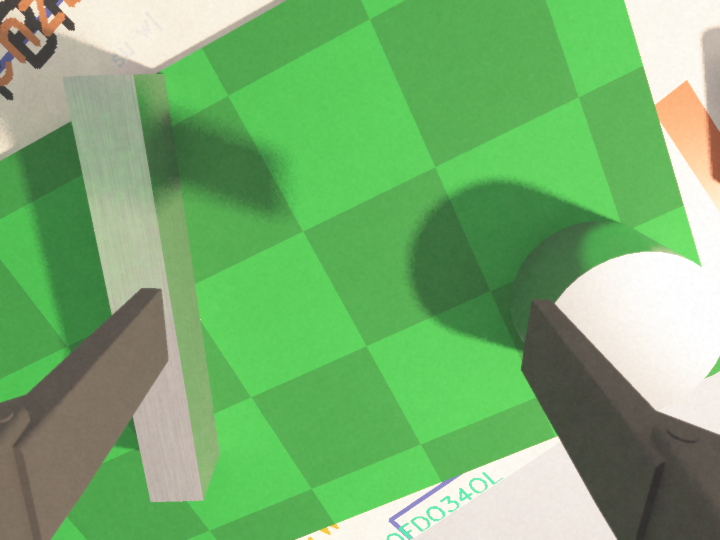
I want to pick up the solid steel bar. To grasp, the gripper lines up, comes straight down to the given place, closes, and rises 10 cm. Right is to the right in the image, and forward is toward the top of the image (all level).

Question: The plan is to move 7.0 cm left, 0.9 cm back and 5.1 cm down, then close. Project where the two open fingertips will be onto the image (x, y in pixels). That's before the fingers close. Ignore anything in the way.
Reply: (22, 285) and (292, 293)

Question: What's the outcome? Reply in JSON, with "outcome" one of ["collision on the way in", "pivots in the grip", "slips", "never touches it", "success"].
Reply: {"outcome": "success"}

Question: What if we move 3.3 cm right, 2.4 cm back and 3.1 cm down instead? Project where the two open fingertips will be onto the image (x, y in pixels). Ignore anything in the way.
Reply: (301, 349) and (587, 357)

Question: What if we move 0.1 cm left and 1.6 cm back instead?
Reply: (167, 376) and (514, 385)
